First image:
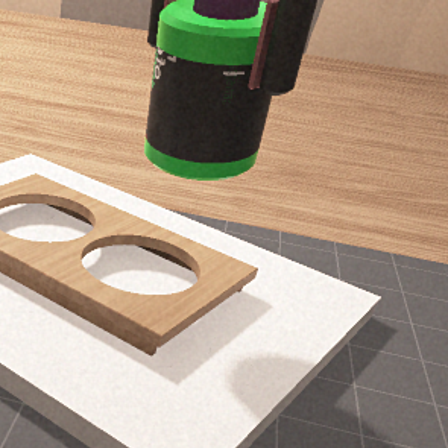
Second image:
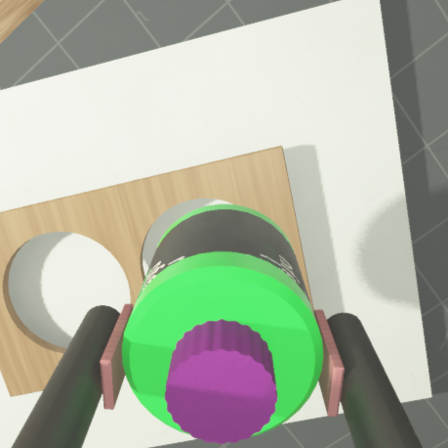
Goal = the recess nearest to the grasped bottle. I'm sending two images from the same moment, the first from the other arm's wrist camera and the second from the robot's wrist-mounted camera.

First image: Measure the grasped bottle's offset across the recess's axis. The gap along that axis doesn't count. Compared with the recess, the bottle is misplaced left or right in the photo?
Right
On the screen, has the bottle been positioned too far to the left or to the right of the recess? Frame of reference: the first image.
It has been positioned too far to the right.
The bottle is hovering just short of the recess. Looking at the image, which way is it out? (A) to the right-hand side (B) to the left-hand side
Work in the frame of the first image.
A
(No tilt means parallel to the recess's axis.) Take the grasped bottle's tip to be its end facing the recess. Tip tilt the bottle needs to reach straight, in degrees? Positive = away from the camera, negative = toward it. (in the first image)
-5°
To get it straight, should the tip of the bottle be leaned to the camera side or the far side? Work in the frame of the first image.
Lean it 5° to the camera side.
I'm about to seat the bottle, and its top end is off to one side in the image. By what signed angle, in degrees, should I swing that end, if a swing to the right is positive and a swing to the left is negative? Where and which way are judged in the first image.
3°
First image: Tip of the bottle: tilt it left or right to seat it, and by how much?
Left by 3°
